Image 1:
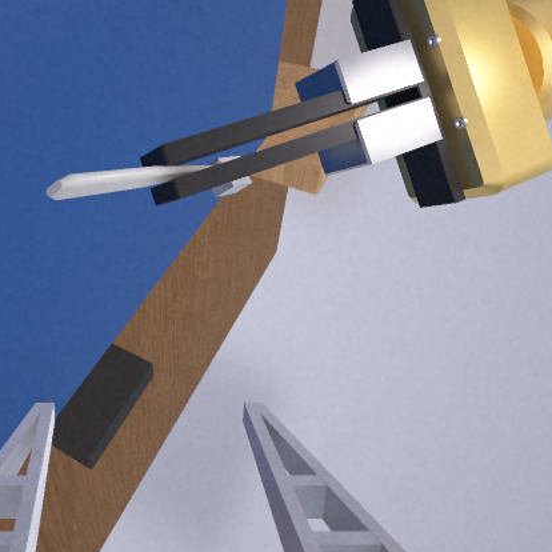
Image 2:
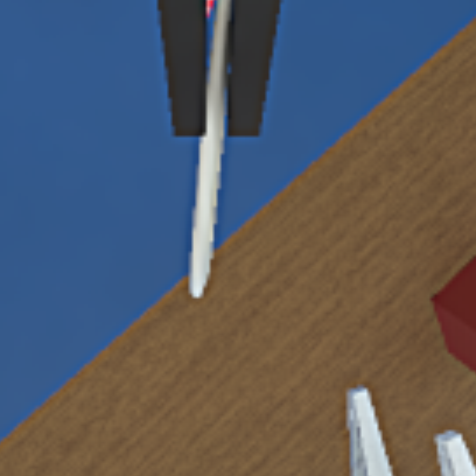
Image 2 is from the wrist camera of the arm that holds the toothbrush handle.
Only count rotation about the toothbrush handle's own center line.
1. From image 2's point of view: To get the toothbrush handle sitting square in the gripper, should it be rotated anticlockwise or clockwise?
Anticlockwise
